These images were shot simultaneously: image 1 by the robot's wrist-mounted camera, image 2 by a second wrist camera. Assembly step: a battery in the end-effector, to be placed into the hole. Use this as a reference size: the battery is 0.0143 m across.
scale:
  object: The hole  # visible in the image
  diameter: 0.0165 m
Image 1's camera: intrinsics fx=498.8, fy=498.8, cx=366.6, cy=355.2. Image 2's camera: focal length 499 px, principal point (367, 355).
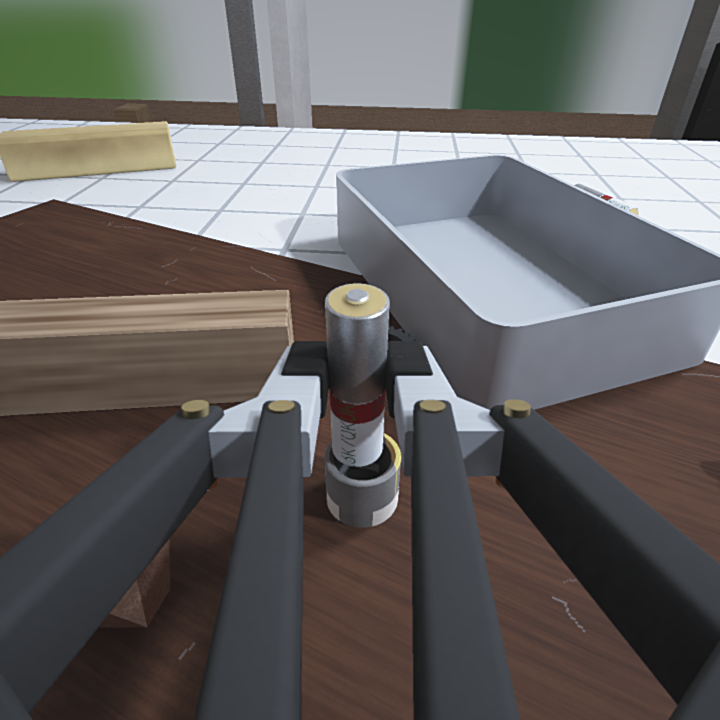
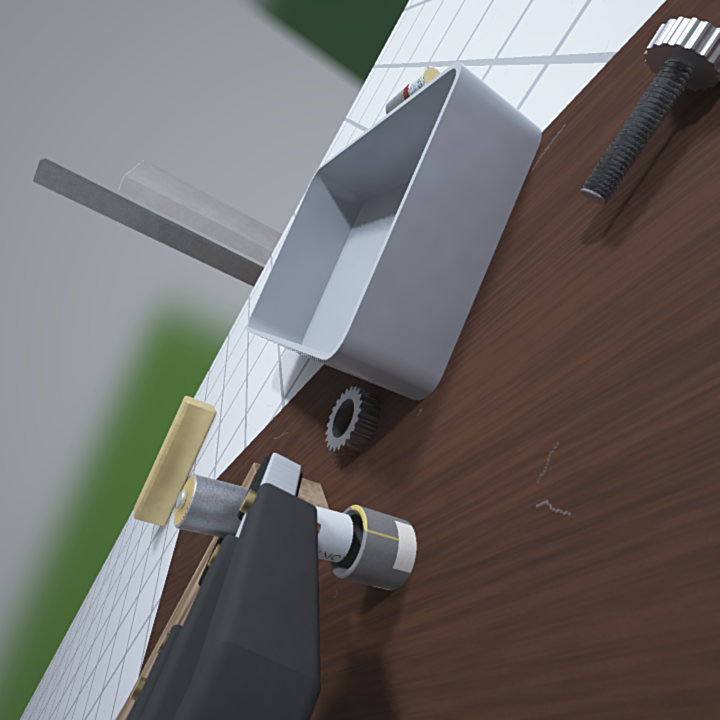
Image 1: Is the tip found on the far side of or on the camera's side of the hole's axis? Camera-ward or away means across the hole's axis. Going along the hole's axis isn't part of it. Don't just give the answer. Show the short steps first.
Image 1: tip at (357, 447), hole at (362, 454)
Image 2: tip at (341, 537), hole at (346, 540)
Let g be the gap along the axis, d the offset away from image 1's camera, and s the offset to the right in image 1
s ≈ -1.5 mm
In image 1 it looks 2.0 mm out along the axis: 0.67 g + 0.74 d + 0.01 s = 2.0
In image 2 it looks -0.3 mm across the axis (down is positive): -0.62 d - 0.79 s = -0.3
Solving: g = 0.4 mm, d = 2.4 mm
Answer: Far side
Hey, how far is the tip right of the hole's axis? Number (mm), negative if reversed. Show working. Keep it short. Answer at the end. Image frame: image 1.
Tip at (357, 447), hole at (362, 454)
Gap along the axis ≈ 0.5 mm
Pushed straight in, it lands at (357, 448)
Its miss has a component of 5.2 px left
Scale that way ≈ 3.53 px/mm
Offset = 5.2 / 3.53 = 1.5 mm
Answer: -1.5
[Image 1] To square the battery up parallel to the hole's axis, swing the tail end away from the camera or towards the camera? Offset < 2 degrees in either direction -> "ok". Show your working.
If it were straight, the battery would be seen about 43° from end-on
It's seen about 40° from end-on
Its tail end leans 43 - 40 = 3° towards the camera, so its tip points away from the camera
Answer: Away
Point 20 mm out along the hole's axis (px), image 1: (363, 401)
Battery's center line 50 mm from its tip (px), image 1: (357, 299)
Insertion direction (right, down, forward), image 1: [-0.01, 0.80, 0.60]
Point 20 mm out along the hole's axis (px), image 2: (288, 524)
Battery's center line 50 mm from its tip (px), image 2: (184, 500)
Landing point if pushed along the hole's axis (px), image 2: (342, 538)
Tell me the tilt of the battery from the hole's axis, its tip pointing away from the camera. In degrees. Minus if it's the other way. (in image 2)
+2
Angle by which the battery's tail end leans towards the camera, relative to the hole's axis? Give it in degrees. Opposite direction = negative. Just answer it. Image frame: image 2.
+2
